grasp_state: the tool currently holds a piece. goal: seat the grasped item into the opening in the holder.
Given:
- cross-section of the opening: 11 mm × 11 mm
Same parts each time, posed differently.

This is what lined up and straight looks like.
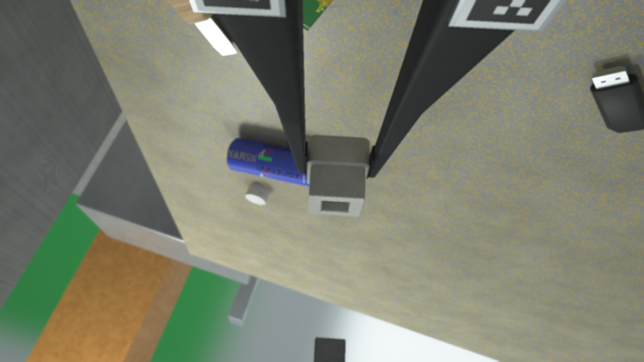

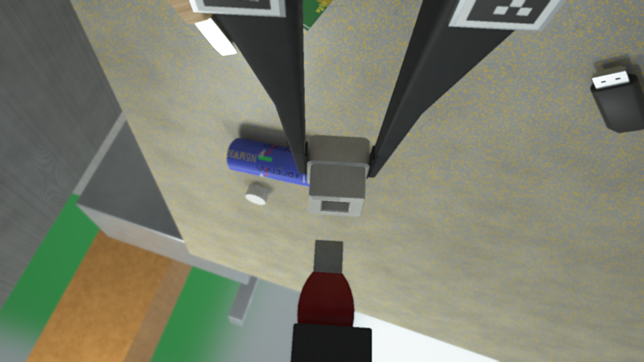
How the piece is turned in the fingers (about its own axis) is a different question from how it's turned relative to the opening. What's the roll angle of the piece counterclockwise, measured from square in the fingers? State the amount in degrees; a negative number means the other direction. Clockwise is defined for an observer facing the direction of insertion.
1
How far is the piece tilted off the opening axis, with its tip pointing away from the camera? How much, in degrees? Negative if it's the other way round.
-2
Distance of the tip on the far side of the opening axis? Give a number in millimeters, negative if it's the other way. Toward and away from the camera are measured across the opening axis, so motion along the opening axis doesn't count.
-0.1

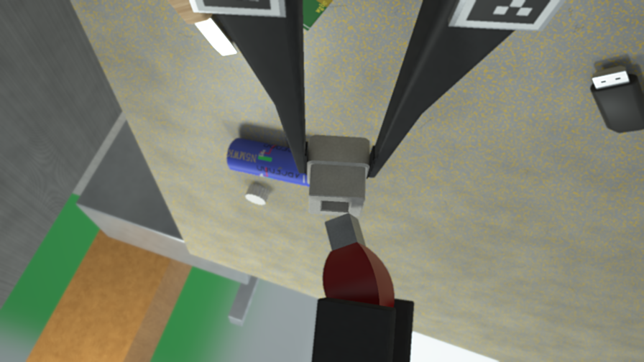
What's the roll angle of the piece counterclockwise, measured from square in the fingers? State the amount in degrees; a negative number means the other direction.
-1
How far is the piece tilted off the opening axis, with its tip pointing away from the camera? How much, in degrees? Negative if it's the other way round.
0
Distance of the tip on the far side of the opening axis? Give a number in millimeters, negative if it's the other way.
0.1

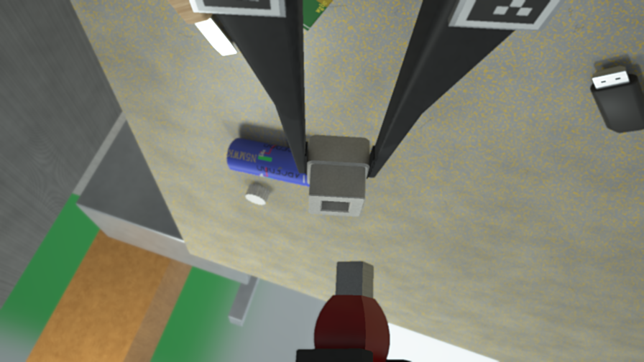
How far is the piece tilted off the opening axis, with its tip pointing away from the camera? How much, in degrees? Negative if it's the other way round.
-4

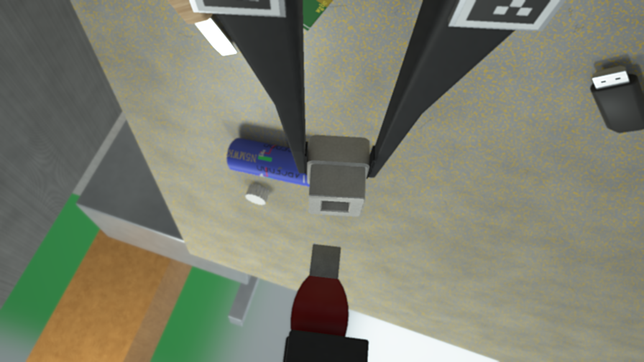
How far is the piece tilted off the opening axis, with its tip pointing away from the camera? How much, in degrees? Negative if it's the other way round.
0
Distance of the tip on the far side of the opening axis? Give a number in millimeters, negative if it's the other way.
-0.1

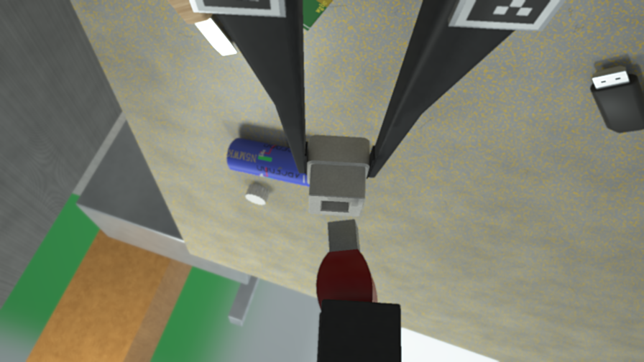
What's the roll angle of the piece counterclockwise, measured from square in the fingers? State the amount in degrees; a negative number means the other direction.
12
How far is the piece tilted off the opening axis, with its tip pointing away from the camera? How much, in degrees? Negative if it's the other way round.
2
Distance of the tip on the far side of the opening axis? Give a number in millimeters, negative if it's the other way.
-0.4

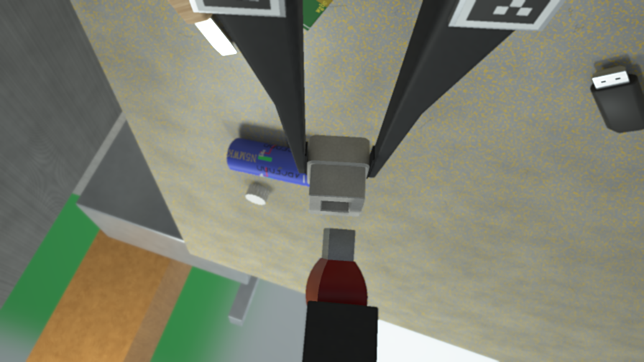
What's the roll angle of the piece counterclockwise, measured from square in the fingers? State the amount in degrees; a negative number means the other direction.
-12
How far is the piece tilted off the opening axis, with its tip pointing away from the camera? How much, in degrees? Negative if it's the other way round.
-16
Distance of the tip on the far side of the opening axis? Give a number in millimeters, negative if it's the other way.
6.5

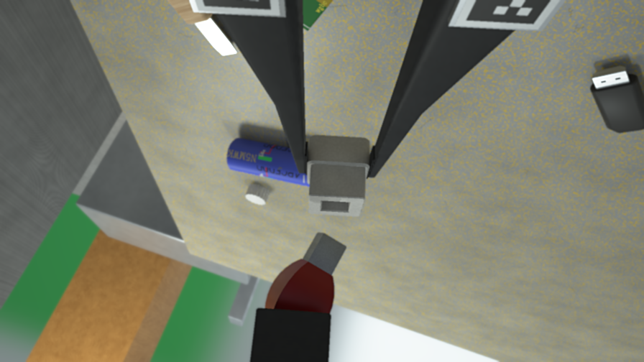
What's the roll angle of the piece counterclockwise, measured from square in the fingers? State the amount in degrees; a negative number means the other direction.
-19
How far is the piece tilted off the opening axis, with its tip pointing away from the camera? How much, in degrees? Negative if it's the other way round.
-10
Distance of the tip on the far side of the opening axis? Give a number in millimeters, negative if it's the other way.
1.2
